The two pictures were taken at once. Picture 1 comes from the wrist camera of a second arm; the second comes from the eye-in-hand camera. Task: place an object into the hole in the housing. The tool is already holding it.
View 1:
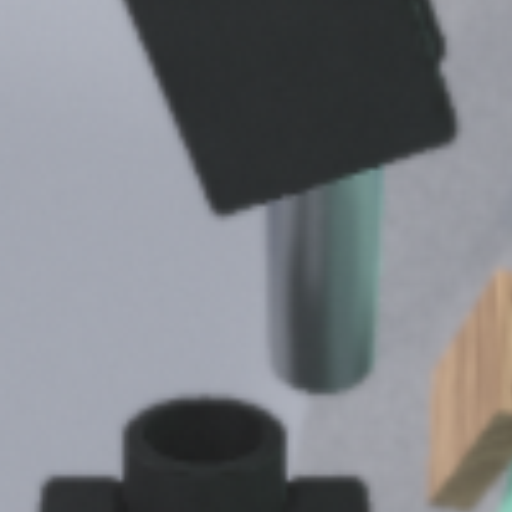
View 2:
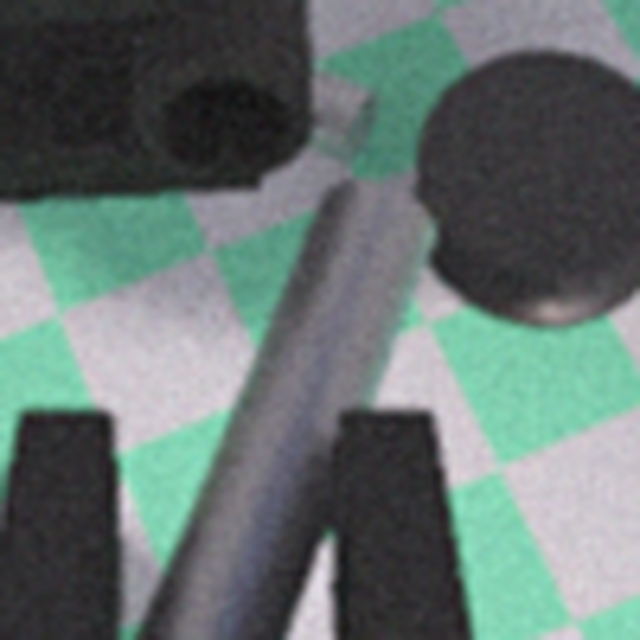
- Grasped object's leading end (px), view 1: (322, 355)
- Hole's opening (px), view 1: (204, 432)
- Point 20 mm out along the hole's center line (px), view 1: (204, 254)
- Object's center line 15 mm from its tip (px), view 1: (322, 254)
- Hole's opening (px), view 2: (225, 126)
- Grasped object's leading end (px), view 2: (375, 222)
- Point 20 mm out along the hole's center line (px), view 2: (224, 290)
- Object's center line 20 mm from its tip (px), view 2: (315, 375)
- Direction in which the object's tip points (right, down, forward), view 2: [0.32, -0.74, 0.59]
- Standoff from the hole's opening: 2.4 mm
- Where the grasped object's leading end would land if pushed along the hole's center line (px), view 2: (374, 204)
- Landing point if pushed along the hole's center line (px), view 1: (321, 374)
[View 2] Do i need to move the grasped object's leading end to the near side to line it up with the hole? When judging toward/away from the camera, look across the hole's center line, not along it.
Yes
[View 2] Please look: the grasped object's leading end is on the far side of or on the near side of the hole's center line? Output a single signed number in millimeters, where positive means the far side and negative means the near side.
+12.2
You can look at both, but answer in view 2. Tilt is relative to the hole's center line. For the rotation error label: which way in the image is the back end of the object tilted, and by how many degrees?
Left, 19°
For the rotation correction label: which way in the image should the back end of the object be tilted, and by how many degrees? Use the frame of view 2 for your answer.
Right, 19°
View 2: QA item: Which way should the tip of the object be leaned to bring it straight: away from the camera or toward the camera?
The tip should be leaned 2° toward the camera.
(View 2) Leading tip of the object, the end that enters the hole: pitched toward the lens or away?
Away
